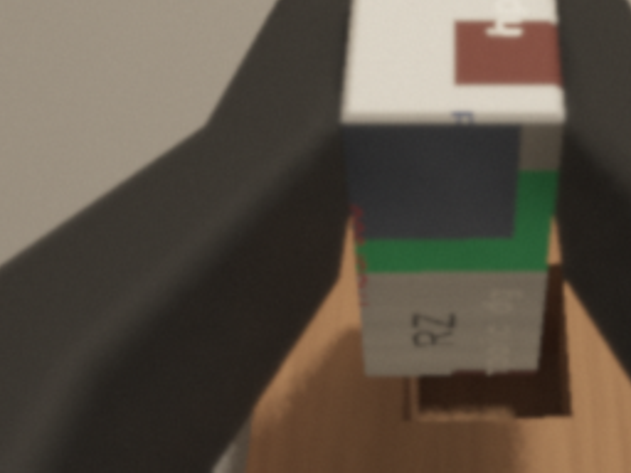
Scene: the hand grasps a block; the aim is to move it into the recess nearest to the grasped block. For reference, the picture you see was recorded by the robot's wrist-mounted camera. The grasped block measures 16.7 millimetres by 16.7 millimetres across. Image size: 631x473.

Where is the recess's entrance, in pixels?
(486, 338)

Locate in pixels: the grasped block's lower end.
(451, 298)

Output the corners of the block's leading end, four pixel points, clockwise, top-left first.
(380, 232), (523, 231), (530, 371), (371, 372)

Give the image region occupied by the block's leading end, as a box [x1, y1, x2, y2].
[371, 231, 530, 372]

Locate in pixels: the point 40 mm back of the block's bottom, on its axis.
(453, 43)

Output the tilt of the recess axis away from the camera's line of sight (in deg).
28°

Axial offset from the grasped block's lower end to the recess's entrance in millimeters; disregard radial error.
12.2 mm

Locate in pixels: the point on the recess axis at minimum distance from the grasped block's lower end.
(484, 280)

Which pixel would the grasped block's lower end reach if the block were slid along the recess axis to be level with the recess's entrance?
(456, 355)

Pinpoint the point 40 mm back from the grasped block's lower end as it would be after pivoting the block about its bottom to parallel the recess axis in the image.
(431, 42)

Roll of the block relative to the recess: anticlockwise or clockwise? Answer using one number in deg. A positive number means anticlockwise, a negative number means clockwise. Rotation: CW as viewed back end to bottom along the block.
0

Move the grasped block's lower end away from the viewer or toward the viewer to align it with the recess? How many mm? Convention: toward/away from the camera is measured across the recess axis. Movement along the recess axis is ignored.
away, 1.7 mm

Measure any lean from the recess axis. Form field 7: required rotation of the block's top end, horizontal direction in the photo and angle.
Left, 3°
